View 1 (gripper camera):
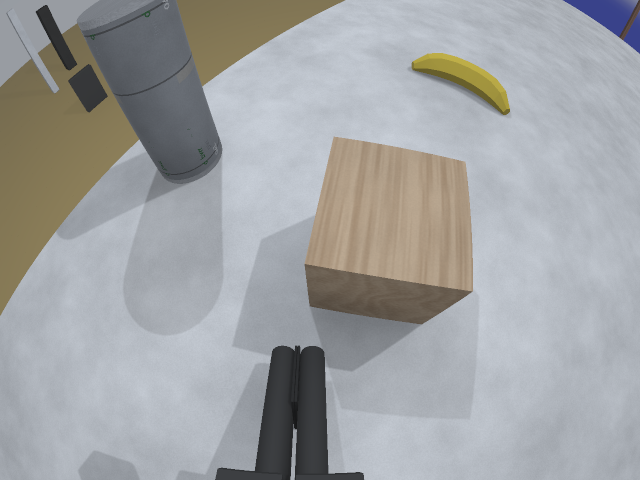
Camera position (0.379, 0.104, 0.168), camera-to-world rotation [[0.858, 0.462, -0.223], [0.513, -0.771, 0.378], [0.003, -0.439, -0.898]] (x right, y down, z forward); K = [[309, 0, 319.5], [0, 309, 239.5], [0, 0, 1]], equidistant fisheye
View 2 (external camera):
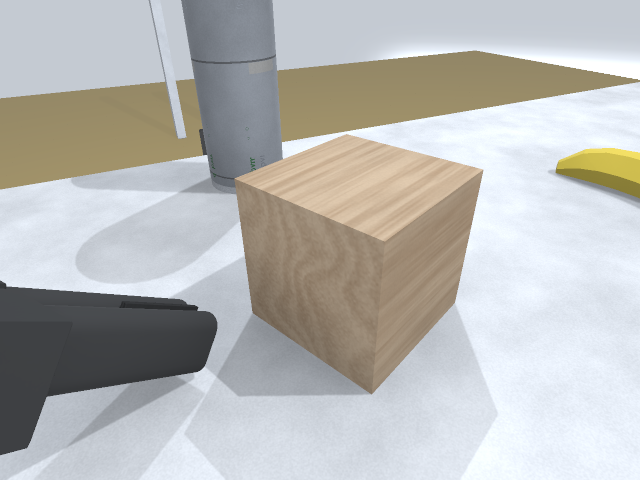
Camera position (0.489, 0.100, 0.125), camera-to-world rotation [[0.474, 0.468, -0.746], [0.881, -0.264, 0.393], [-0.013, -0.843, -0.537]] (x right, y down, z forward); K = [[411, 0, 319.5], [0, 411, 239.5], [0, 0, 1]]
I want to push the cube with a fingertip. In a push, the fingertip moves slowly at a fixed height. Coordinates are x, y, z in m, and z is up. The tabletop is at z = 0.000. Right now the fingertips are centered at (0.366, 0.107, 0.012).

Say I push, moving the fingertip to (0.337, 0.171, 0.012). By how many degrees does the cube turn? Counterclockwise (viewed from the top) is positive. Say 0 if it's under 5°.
-43

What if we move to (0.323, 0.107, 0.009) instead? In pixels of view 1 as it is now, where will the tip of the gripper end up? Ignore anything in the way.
(231, 317)

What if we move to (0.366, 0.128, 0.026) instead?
(320, 321)

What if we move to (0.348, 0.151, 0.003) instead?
(313, 280)

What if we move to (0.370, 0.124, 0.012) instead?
(323, 337)

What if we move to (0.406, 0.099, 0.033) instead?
(367, 420)

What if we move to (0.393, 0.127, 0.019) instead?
(367, 352)
